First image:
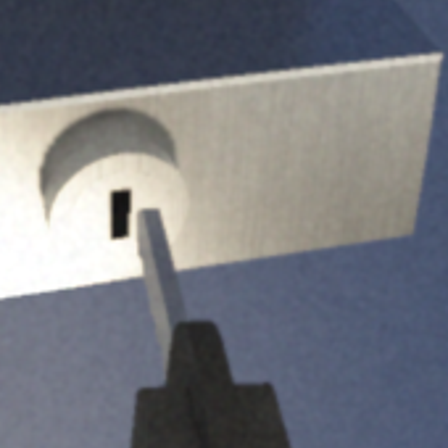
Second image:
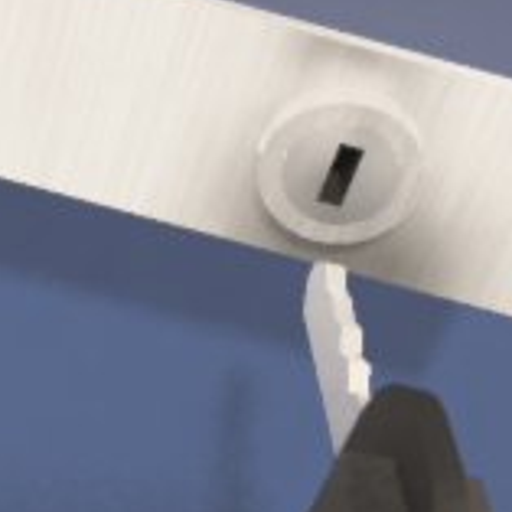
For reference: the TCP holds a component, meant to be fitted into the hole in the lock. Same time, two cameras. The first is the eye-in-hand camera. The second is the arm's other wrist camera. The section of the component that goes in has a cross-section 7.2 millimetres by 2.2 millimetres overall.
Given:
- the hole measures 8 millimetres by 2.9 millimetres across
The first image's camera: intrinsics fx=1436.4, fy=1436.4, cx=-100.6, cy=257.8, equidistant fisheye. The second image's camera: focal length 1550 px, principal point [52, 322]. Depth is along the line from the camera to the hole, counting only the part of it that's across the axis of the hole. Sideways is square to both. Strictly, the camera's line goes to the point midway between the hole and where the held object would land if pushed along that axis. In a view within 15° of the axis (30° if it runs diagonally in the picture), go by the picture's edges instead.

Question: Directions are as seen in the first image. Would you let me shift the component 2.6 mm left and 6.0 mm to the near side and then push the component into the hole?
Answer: No. That move goes the wrong way. Swing the component's back end 7.8 degrees right, pivoting on its tip. Roll it 2.3 degrees counterclockwise, as seen from its back end. Move the component 2.6 mm left and 6.0 mm to the far side. Then push it straight in.
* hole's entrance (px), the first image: [120, 214]
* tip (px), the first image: [144, 217]
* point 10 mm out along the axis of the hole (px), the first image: [141, 260]
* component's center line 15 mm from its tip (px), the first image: [163, 297]
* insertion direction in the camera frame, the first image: [-0.15, -0.59, 0.80]
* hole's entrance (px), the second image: [340, 175]
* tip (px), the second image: [320, 272]
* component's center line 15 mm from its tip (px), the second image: [342, 359]
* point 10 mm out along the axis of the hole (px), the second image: [341, 224]
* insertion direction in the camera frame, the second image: [0.13, -0.60, 0.79]
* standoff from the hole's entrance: 10.1 mm
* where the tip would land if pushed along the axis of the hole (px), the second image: [320, 221]
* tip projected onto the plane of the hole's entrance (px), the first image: [121, 172]
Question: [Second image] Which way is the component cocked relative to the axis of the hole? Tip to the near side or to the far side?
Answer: near side
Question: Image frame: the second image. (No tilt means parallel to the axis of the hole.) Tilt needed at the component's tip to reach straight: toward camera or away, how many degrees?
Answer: Away, 1.7°
